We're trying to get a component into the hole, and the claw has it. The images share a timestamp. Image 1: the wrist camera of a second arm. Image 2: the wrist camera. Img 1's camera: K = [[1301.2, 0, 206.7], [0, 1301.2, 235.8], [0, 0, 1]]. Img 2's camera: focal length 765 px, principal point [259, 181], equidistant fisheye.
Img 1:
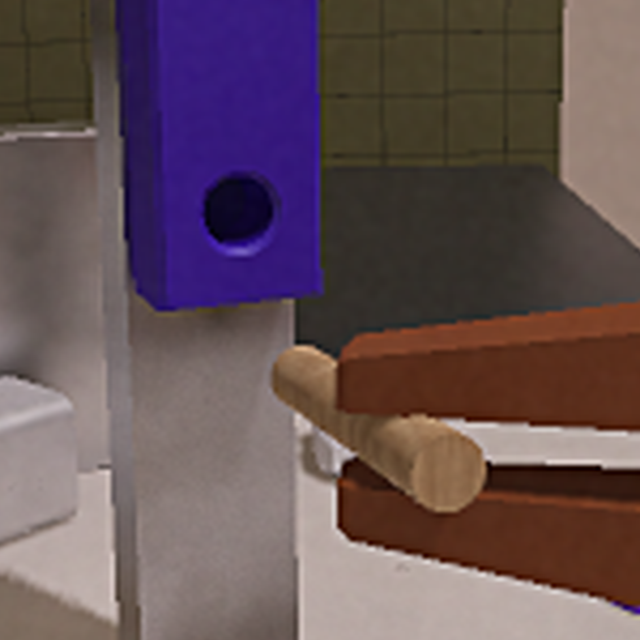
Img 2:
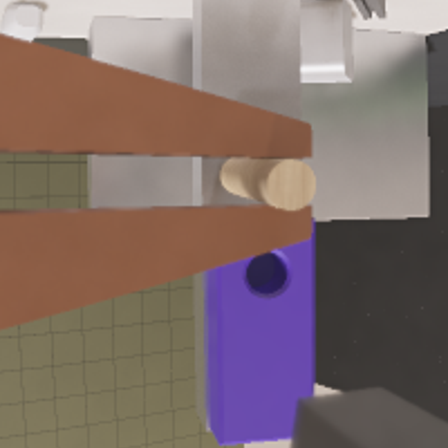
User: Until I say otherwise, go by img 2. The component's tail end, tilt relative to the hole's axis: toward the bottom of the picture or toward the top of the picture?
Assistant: Down
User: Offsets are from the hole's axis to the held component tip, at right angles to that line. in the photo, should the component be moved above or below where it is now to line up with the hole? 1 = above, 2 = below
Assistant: 2
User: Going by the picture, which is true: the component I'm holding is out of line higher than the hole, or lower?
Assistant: higher
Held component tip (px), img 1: [300, 376]
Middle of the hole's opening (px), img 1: [240, 213]
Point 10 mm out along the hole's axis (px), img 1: [265, 225]
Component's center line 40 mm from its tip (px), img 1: [430, 460]
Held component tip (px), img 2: [239, 175]
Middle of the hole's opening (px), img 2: [267, 273]
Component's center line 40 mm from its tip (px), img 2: [285, 183]
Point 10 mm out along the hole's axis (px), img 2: [278, 279]
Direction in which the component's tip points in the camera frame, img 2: [-0.23, -0.05, 0.97]
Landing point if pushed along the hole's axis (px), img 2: [236, 175]
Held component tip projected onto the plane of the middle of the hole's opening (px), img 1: [293, 370]
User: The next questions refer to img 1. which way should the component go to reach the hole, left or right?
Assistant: left
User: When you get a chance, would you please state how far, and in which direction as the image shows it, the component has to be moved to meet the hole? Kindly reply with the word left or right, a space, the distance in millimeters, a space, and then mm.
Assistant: left 7.8 mm
